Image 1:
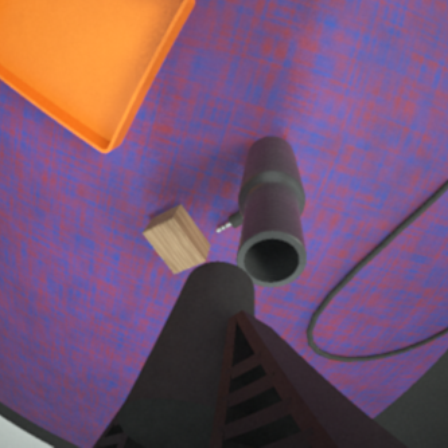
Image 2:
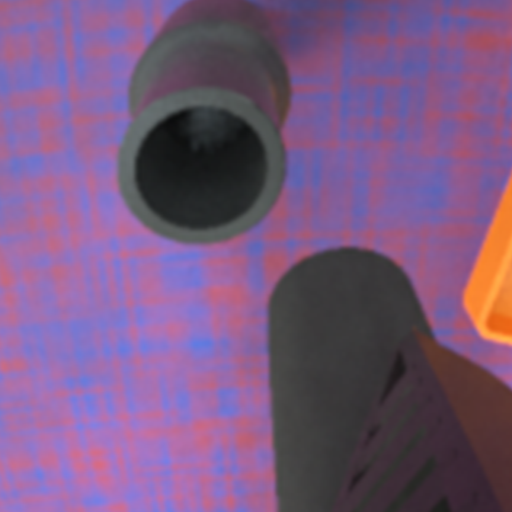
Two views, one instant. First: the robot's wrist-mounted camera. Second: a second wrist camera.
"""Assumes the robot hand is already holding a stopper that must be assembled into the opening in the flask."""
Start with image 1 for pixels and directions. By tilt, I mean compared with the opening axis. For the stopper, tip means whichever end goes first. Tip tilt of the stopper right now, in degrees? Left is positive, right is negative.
+2°
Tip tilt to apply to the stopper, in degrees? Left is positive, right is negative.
-2°
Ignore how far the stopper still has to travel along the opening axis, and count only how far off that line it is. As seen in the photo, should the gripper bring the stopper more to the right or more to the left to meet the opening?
It should bring it more to the right.
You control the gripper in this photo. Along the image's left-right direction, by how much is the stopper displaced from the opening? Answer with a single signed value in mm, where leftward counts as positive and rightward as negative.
+14.0 mm
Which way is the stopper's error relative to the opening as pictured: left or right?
Left
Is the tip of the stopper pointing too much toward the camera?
No
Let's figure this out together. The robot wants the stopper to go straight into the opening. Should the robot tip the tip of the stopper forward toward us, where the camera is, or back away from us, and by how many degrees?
Forward toward us, 7 degrees.
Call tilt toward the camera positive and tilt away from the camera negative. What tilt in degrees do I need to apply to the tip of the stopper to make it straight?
+7°
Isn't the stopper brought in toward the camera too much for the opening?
Yes
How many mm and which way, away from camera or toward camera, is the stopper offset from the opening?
11.9 mm toward the camera.
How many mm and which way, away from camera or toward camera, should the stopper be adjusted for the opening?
11.9 mm away from the camera.
